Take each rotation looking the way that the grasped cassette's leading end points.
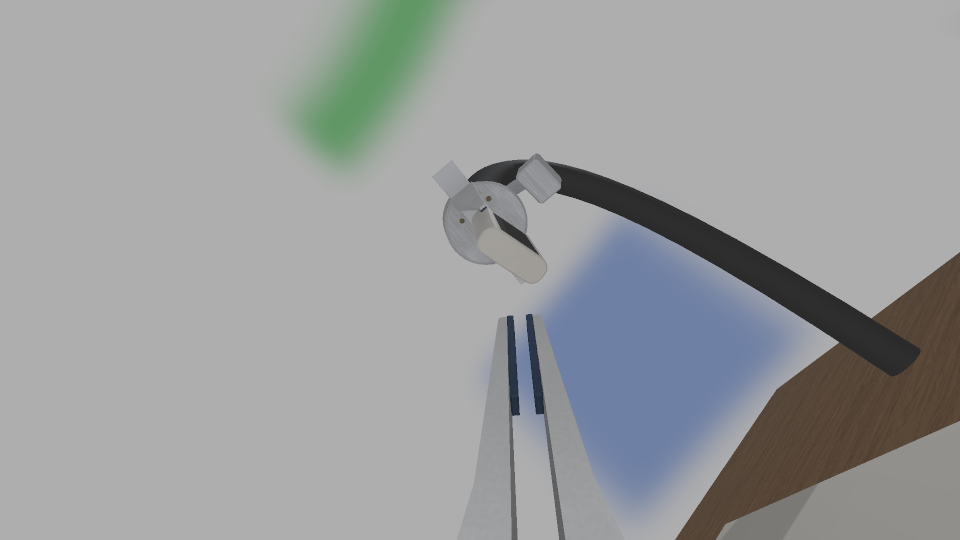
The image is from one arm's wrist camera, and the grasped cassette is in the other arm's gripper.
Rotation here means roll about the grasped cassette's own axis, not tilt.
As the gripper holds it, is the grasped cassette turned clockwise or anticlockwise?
clockwise
